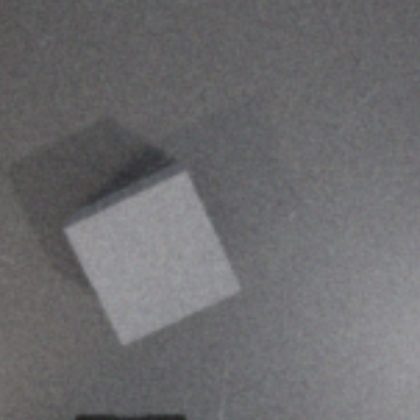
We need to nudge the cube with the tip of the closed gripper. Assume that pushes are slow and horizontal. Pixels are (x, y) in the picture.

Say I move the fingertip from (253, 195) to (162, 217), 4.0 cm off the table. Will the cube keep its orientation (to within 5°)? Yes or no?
No
